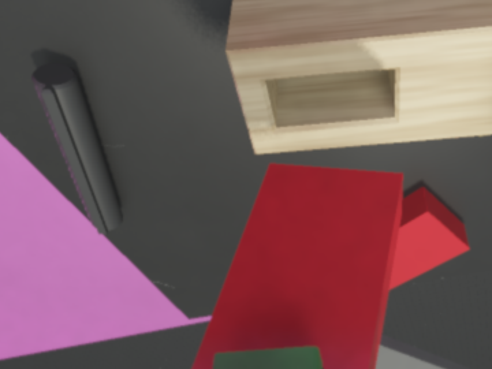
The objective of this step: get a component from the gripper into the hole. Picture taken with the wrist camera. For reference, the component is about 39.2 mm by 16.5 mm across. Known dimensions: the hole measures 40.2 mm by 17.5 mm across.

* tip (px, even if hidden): (337, 188)
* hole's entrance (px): (332, 102)
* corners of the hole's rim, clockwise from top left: (264, 83), (395, 71), (395, 120), (275, 130)
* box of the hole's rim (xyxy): [264, 71, 395, 130]
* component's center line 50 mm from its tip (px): (299, 330)
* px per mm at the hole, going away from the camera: 2.8
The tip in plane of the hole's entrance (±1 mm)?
no
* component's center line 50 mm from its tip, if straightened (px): (344, 333)
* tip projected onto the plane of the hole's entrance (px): (334, 122)
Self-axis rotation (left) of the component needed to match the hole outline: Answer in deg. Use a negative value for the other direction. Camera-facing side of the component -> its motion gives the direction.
0
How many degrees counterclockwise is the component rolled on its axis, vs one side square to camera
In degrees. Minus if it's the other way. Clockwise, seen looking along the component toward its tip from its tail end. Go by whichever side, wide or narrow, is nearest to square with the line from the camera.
+16
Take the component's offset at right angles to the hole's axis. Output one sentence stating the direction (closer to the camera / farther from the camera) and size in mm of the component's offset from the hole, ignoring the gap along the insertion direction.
The component is 7.7 mm farther from the camera.
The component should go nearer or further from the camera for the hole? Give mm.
Nearer, 7.7 mm.
